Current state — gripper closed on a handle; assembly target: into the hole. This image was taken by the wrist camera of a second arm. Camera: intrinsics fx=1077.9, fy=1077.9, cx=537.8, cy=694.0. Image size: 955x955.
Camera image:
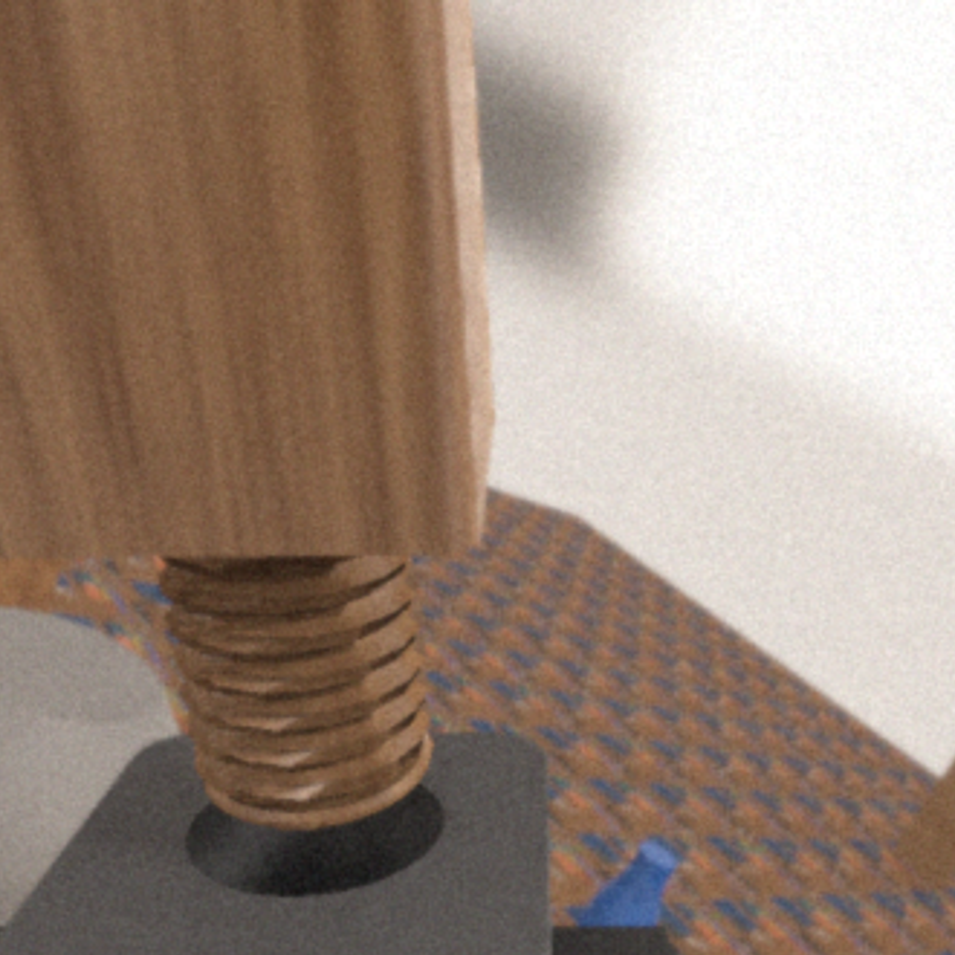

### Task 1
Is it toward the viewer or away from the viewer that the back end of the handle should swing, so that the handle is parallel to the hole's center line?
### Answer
Away
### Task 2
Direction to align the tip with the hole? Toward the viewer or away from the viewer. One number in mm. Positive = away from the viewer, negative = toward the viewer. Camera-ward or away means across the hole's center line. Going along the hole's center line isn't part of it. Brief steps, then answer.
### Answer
Tip at (319, 764), hole at (317, 823)
Gap along the axis ≈ 3.6 mm
Pushed straight in, it lands at (323, 809)
Its miss has a component of 13.4 px away from the viewer
Scale that way ≈ 7.18 px/mm
Offset = 13.4 / 7.18 = 1.9 mm
So: -1.9
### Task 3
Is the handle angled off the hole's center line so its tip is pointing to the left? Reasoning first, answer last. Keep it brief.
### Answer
Tip at (319, 764)
30 mm back along its center line: (255, 308)
If it were straight, that would be at (276, 299)
The difference has a component of 20.7 px to the left
At about 18.35 px/mm, that's 20.7 / 18.35 = 1.1 mm
Its back end leans asin(1.1 / 30) = 2° that way, so its tip points to the right
So: No
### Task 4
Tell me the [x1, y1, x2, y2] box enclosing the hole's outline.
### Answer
[185, 765, 444, 896]
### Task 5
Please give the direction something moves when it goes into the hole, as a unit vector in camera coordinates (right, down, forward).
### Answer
[0.00, 0.92, 0.40]
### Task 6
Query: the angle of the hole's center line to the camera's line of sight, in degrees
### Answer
60
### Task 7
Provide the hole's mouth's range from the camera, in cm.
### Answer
7.6 cm
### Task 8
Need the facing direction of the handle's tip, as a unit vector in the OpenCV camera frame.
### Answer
[0.01, 0.86, 0.51]
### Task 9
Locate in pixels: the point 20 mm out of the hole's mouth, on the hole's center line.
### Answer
(290, 539)
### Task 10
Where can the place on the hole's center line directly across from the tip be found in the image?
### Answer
(313, 777)
